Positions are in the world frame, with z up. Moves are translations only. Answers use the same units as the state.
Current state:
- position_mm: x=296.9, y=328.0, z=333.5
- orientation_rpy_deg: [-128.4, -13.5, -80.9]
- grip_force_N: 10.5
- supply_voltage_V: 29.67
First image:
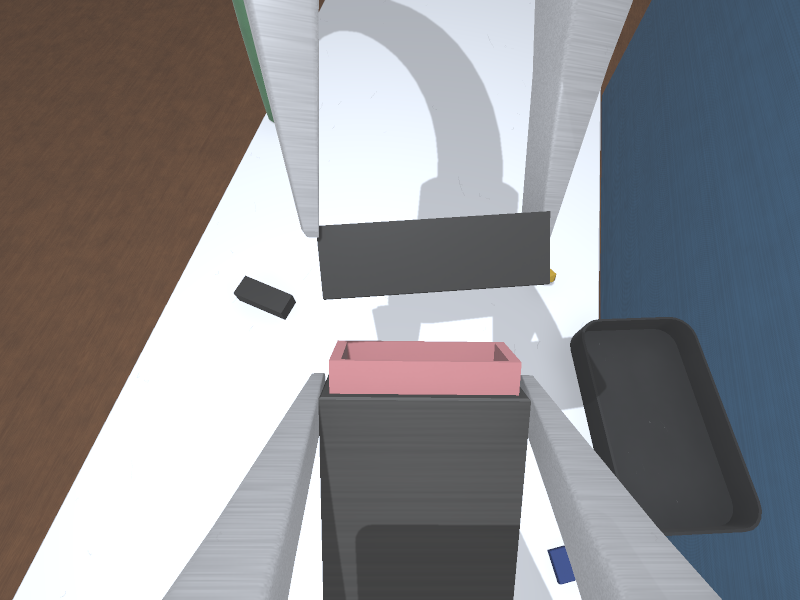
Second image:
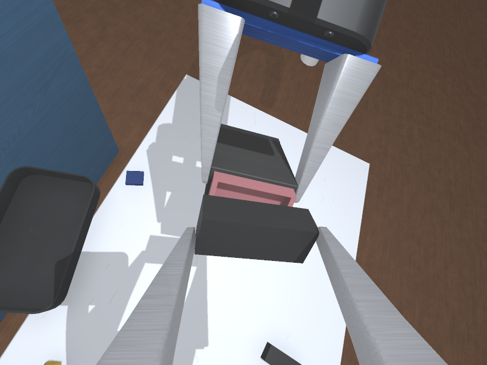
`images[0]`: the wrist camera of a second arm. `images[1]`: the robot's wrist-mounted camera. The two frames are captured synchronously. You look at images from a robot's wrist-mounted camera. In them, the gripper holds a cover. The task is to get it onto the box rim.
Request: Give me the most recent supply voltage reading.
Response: 29.67 V

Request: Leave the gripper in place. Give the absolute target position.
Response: x=296.9, y=328.0, z=333.5
